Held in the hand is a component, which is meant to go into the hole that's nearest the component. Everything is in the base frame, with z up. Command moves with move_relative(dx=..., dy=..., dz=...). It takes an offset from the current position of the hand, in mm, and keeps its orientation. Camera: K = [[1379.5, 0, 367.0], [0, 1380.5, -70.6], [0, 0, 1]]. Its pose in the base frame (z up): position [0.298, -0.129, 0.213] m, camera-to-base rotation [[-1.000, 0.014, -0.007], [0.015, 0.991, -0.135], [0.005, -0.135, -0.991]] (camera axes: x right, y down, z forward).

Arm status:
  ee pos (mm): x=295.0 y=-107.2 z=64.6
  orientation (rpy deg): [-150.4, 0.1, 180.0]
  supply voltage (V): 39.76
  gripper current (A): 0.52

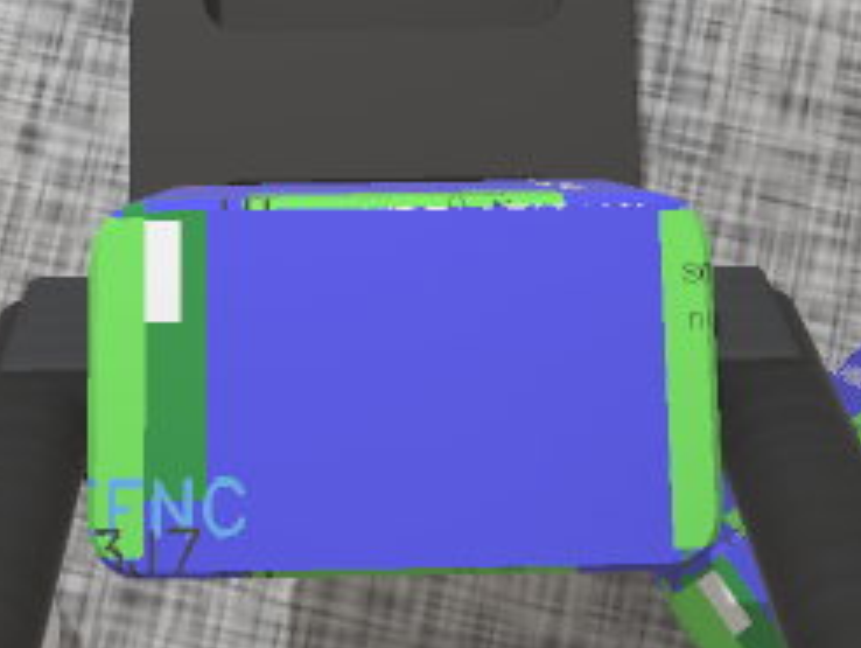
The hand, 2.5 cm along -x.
move_relative(dx=-25.0, dy=0.0, dz=0.0)
